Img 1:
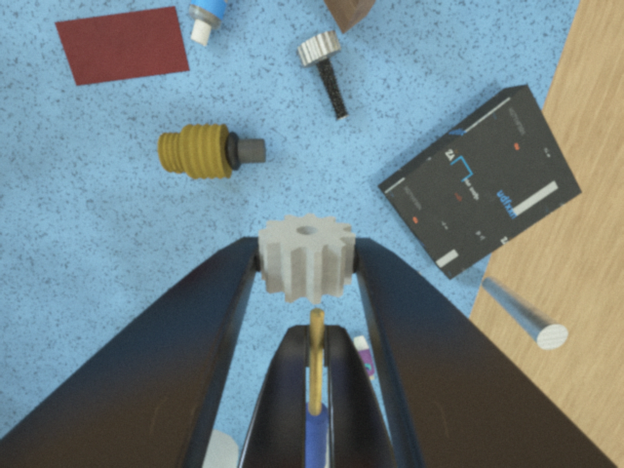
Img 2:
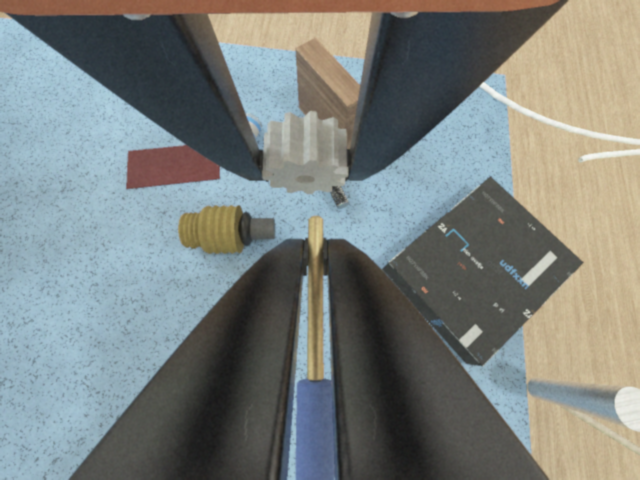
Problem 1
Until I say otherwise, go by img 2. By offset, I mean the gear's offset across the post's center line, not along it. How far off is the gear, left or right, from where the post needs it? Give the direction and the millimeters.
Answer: 3.9 mm left
